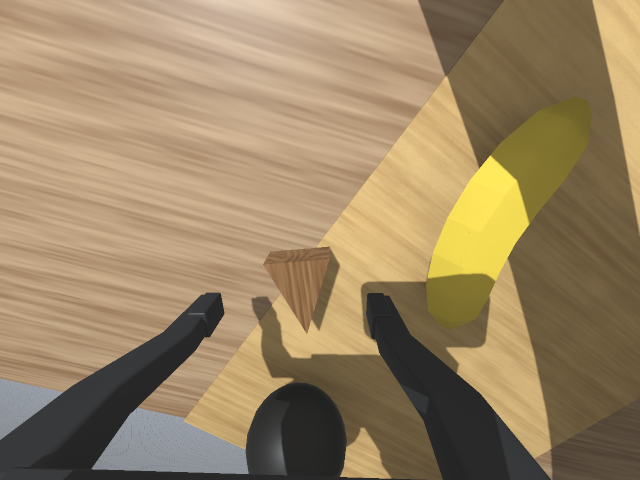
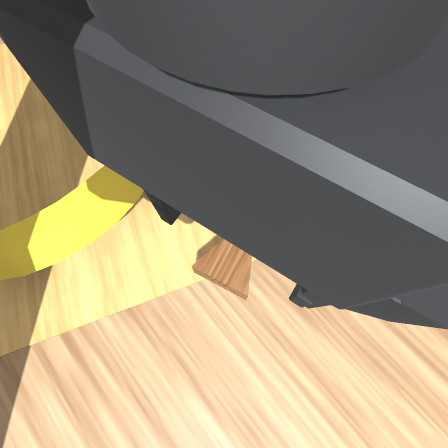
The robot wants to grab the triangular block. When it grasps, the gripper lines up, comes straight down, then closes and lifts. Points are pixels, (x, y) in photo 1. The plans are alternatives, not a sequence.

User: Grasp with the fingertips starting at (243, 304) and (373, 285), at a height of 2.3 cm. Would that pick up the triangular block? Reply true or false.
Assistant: false

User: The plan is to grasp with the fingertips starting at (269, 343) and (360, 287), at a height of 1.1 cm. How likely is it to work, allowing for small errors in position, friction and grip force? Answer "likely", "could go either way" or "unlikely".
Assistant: likely

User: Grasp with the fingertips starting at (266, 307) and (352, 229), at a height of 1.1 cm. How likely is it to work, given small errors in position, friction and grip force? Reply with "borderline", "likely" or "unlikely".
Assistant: likely

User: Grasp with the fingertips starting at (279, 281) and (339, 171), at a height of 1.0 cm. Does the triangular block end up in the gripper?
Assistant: No

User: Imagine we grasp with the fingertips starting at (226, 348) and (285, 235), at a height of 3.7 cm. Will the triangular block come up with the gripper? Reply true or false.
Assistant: false
